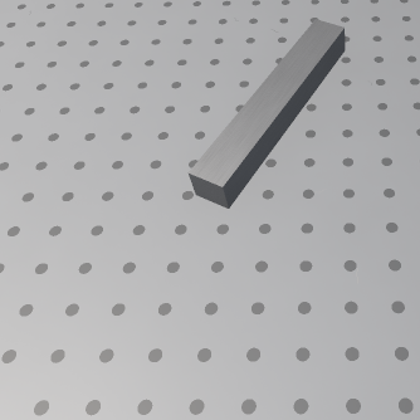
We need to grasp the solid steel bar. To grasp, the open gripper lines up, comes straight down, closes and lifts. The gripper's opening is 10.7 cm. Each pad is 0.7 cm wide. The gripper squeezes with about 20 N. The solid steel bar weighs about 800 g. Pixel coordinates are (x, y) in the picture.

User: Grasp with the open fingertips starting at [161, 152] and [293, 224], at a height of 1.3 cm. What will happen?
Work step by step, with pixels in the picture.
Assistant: Way in: clear.
The fingers overlap it by 1.1 cm from their tips.
Width at the pads: 2.6 cm
Once gripped, the pads press on it about 10° from head-on.
Weight: about 800 g
Center of mass: [276, 103], 7.8 cm horizontally from the middle of where it's gripped
That's more twist than the pads can resist.
Answer: It swings in the fingers, since they grip too far from its center of mass.
